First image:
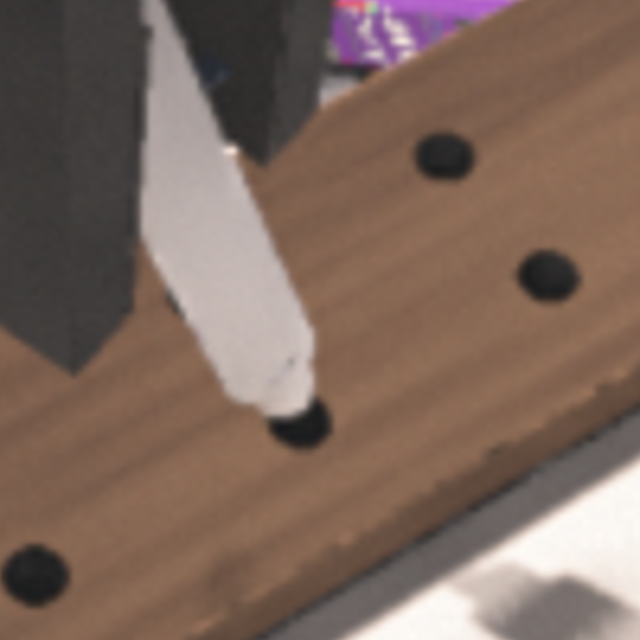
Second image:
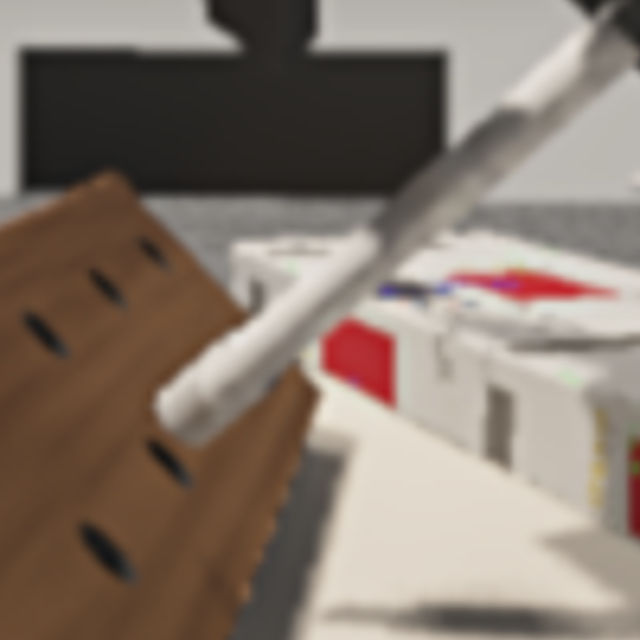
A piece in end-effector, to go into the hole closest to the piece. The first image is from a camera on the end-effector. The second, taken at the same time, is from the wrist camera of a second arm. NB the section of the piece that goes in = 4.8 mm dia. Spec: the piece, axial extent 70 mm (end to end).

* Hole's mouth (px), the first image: (300, 421)
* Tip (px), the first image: (281, 387)
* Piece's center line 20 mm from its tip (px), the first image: (233, 290)
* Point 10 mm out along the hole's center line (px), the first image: (310, 352)
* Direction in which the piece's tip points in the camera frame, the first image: [0.21, 0.36, 0.91]
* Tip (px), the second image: (182, 419)
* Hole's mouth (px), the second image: (169, 463)
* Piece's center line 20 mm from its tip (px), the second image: (371, 256)
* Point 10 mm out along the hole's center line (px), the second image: (266, 373)
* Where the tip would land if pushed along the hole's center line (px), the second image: (151, 448)
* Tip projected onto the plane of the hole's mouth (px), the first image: (278, 408)
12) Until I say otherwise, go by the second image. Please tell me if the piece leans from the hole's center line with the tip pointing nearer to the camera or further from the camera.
Further
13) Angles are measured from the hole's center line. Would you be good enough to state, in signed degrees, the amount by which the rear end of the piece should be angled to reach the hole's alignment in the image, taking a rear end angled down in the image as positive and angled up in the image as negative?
-2°
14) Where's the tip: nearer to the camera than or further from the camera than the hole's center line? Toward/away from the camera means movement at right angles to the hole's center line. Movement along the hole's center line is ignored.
Nearer
